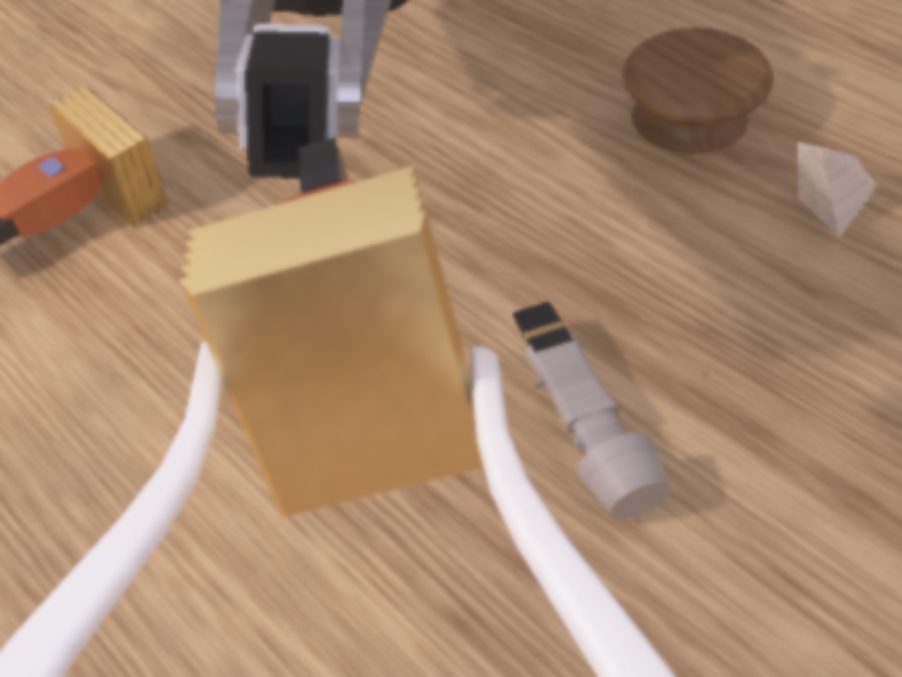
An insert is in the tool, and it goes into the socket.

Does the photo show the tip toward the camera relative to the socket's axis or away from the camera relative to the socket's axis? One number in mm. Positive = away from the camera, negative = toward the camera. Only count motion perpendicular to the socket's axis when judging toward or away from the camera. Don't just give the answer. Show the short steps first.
Tip at (329, 177), socket at (285, 125)
Gap along the axis ≈ 16.3 mm
Pushed straight in, it lands at (332, 139)
Its miss has a component of 9.2 px away from the camera
Scale that way ≈ 4.06 px/mm
Offset = 9.2 / 4.06 = 2.3 mm
Answer: +2.3

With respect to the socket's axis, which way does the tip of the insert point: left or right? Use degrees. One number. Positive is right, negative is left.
-3

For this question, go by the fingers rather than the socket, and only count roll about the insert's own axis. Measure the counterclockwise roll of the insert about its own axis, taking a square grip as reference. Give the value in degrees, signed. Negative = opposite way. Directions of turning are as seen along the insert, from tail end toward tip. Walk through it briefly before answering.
Across its tip, its midline runs from (312, 182) to (346, 172)
Square in the fingers, that would run from (311, 177) to (346, 177)
So it's rolled about 18° counterclockwise
Answer: +18

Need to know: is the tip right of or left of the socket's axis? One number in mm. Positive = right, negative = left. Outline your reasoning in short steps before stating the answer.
Tip at (329, 177), socket at (285, 125)
Gap along the axis ≈ 16.3 mm
Pushed straight in, it lands at (332, 139)
Its miss has a component of 47.5 px right
Scale that way ≈ 4.56 px/mm
Offset = 47.5 / 4.56 = 10.4 mm
Answer: +10.4

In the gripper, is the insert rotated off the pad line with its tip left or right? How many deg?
4° left

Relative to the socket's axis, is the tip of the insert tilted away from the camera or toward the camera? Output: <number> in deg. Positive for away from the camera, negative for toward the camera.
+7

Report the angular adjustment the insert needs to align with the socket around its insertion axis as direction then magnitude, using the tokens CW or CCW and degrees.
CW 18

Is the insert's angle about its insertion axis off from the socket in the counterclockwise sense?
Yes.

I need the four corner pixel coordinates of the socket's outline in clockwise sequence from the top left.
(261, 83), (309, 84), (308, 165), (263, 163)

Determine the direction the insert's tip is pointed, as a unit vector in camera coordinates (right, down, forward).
[-0.03, -0.51, 0.86]

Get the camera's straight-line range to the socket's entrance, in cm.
23.1 cm

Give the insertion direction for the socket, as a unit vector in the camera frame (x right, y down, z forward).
[0.04, -0.61, 0.79]

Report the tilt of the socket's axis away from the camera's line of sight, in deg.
28
